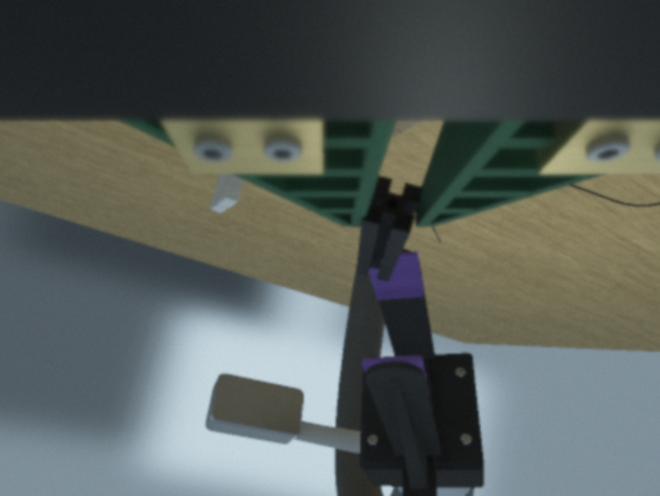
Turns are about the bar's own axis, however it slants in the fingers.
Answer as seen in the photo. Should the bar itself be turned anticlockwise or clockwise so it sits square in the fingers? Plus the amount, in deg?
Anticlockwise, 17 degrees
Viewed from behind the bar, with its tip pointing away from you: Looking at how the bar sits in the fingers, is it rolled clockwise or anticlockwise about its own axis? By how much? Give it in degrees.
Clockwise, 17 degrees
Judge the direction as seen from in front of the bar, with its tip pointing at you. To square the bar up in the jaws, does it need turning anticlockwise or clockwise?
Clockwise
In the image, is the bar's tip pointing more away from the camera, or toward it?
Away
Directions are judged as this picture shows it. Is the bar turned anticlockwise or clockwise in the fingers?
Clockwise
